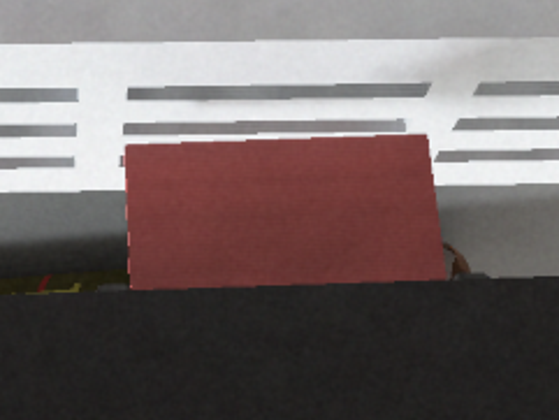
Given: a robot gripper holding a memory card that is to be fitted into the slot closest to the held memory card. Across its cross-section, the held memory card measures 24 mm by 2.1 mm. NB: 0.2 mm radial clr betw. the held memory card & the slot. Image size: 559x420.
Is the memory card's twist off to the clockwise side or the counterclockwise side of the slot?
counterclockwise

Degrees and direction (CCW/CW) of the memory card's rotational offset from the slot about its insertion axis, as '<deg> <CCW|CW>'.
3 CCW

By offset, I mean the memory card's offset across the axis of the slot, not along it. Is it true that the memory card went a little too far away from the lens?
Yes

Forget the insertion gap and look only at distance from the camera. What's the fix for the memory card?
Move it toward the camera.

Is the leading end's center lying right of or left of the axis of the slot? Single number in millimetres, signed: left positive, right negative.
+0.6

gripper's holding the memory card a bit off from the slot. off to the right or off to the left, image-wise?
to the left

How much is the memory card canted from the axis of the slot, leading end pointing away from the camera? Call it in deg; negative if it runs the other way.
+1

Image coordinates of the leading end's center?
[274, 143]

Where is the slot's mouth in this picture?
[278, 92]

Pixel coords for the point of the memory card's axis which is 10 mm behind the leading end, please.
[284, 259]

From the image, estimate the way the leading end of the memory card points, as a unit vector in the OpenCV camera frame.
[-0.03, -0.93, 0.37]

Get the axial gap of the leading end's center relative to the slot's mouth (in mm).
4.2 mm

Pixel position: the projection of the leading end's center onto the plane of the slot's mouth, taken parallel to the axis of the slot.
[270, 96]

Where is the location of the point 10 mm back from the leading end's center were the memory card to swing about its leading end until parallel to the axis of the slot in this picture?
[284, 260]
